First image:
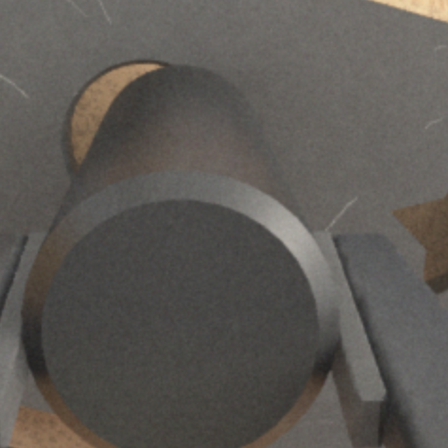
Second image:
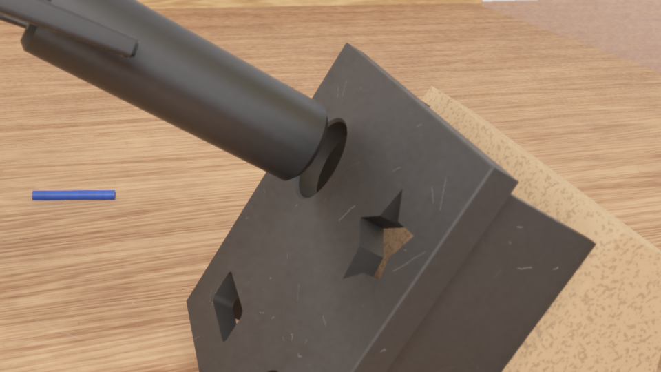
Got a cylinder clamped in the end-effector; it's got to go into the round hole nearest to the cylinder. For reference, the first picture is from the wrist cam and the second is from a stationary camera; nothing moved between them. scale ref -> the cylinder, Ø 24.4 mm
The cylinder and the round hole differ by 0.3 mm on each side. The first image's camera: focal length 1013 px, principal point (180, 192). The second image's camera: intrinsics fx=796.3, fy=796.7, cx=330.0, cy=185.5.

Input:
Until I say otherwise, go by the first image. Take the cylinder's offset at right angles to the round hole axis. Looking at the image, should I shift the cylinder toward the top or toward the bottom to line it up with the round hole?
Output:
Shift it toward the bottom of the image.

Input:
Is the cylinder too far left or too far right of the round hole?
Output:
right

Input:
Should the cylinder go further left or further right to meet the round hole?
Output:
left
